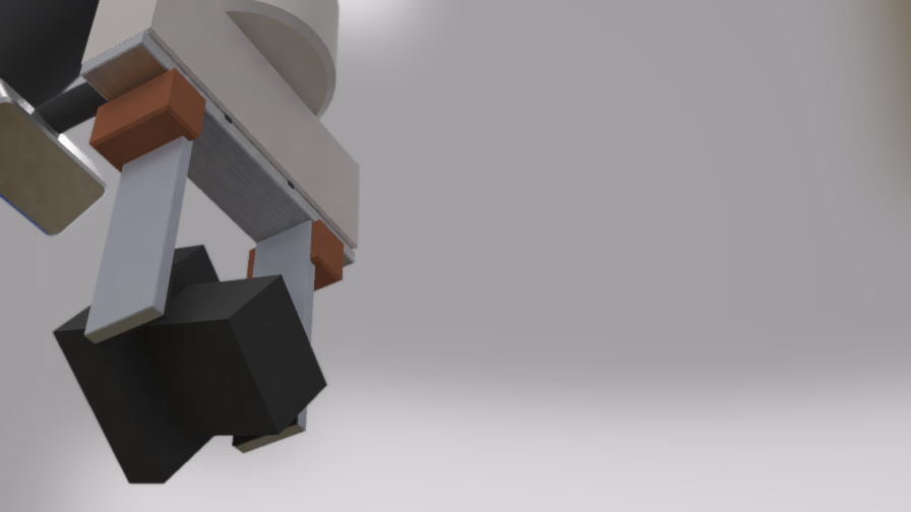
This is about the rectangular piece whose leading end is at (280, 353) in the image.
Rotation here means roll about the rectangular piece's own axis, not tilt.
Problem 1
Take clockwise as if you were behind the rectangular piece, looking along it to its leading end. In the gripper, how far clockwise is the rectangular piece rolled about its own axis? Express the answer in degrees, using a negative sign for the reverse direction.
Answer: -28.2

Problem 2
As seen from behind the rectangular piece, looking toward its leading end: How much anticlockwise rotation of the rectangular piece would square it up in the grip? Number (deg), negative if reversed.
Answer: -28.2
